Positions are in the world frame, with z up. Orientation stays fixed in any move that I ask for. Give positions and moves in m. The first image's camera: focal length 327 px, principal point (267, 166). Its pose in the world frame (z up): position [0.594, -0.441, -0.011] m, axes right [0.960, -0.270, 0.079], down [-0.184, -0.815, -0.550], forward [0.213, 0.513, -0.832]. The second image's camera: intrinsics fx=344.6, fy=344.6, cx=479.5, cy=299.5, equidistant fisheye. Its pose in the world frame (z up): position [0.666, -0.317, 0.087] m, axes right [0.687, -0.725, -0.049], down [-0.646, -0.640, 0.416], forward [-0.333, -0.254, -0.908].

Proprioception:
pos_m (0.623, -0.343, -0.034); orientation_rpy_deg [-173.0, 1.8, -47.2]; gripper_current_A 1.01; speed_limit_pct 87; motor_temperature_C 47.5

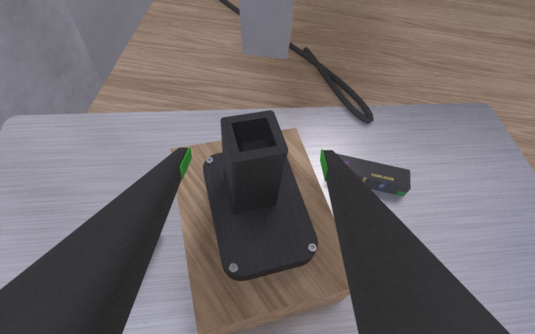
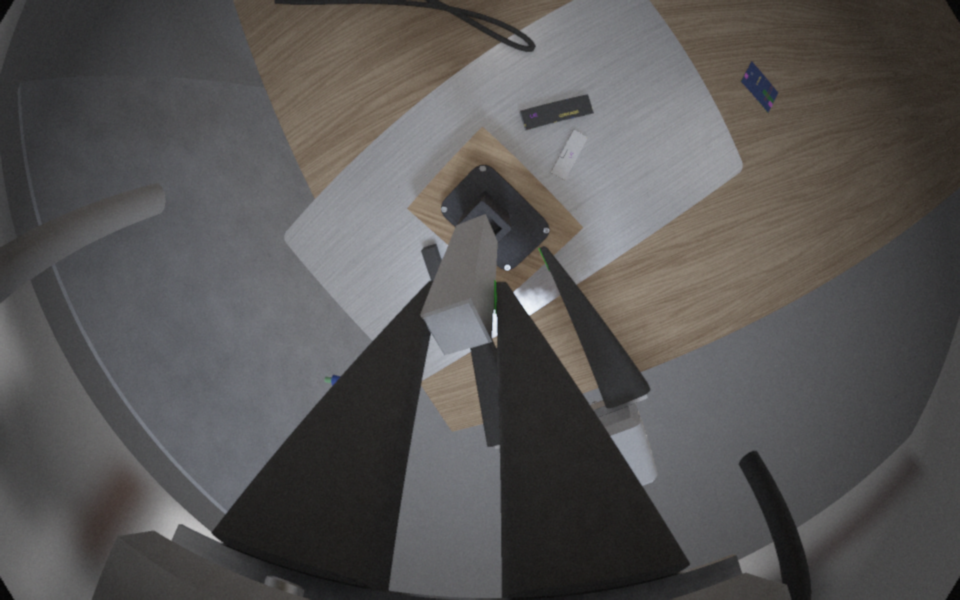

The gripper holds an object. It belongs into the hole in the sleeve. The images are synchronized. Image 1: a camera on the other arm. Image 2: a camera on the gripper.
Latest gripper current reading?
1.01 A

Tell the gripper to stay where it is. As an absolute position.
(0.623, -0.343, -0.034)
